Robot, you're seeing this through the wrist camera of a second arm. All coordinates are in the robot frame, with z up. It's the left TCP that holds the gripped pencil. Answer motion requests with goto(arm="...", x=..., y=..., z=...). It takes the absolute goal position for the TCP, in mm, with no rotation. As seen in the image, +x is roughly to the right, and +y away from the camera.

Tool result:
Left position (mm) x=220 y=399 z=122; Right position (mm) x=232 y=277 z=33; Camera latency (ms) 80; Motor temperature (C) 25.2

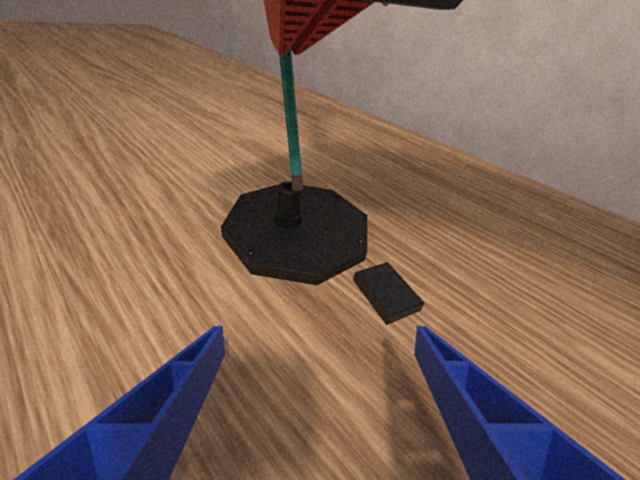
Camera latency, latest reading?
80 ms
